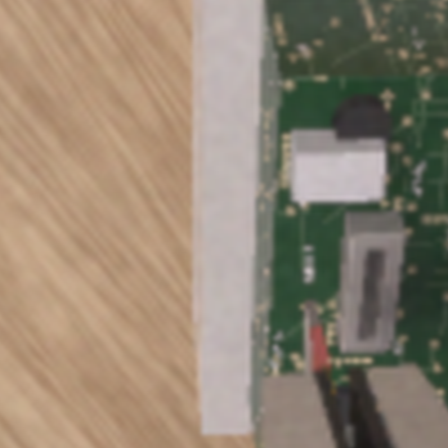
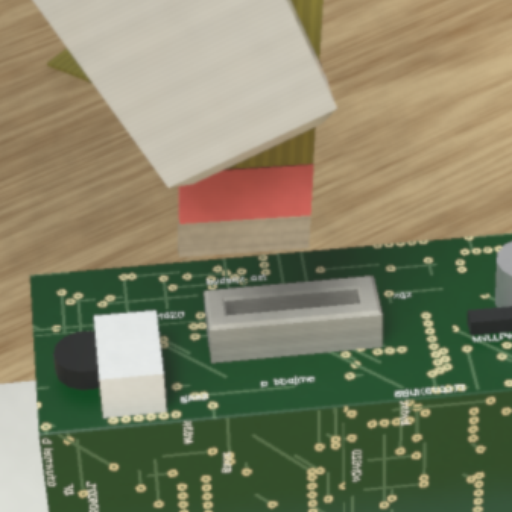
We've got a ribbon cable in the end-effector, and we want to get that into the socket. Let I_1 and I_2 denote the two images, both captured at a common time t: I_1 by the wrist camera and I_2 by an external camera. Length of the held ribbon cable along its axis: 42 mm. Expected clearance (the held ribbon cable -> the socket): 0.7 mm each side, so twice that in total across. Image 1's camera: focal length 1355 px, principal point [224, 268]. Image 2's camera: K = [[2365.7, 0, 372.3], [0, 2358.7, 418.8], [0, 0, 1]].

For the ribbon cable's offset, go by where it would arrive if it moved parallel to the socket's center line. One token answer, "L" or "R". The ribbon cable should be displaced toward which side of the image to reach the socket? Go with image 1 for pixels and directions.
R
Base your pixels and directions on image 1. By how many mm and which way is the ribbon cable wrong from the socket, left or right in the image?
8 mm left
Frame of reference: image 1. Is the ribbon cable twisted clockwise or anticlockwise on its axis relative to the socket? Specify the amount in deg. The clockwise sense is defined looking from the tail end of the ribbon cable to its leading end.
Anticlockwise, 4.2°
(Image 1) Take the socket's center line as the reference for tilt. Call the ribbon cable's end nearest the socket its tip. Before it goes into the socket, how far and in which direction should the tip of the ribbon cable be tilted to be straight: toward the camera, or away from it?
4.9° away from the camera
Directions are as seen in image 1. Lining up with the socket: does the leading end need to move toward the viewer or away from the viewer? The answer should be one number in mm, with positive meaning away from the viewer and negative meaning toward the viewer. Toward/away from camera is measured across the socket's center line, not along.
8
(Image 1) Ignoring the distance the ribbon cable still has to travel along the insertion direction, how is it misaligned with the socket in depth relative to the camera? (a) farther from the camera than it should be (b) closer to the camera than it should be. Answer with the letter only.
b
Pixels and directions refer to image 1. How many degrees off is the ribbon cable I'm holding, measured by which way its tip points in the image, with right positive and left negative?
-2.2°
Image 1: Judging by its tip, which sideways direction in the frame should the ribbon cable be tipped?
Right
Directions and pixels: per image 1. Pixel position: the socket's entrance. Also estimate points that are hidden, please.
[372, 296]
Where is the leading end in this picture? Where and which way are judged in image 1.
[309, 343]
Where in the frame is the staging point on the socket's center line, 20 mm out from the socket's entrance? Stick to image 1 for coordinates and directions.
[399, 405]
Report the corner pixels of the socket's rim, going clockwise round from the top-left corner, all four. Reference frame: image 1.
[367, 249], [387, 249], [377, 340], [358, 341]
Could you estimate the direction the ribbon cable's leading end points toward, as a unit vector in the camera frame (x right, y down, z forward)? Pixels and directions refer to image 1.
[-0.12, -0.66, 0.74]
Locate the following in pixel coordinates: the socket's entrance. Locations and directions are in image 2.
[292, 300]
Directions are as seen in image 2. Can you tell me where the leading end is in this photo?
[243, 249]
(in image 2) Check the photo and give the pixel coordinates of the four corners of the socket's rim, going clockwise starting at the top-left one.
[224, 299], [357, 287], [360, 301], [226, 313]
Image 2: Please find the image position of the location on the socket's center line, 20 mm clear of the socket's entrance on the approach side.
[288, 151]
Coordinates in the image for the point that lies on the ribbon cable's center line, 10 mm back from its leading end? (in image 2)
[246, 165]
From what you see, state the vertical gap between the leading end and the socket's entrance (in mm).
16 mm
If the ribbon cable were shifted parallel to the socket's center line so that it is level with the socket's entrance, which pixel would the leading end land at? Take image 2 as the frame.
[248, 365]
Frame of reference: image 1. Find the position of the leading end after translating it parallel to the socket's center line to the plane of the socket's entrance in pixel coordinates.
[295, 261]
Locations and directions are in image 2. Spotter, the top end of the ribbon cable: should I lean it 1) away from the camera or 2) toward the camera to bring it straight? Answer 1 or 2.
2
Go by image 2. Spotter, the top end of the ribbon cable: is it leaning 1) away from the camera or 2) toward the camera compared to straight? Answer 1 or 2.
1
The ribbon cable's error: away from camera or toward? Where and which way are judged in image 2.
Toward the camera.
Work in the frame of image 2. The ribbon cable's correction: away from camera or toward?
Away from the camera.
